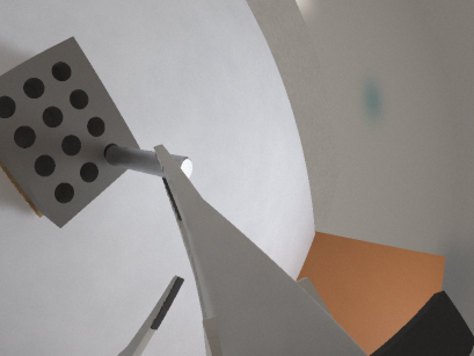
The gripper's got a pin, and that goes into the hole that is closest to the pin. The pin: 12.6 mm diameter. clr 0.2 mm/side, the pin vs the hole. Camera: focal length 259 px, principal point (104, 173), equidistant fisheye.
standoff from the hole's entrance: 4.2 mm
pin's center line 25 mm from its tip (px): (140, 160)
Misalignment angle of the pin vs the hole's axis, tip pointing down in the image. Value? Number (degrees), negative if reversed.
-6
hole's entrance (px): (112, 153)
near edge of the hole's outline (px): (103, 153)
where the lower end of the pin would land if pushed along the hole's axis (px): (109, 155)
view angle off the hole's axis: 31°
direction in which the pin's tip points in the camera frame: [-0.61, -0.17, 0.77]
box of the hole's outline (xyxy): [103, 143, 120, 163]
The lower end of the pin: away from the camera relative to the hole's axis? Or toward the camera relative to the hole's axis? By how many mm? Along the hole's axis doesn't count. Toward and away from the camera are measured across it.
2.5 mm toward
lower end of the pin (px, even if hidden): (112, 155)
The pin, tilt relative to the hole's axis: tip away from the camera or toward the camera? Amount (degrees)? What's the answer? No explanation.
9° toward
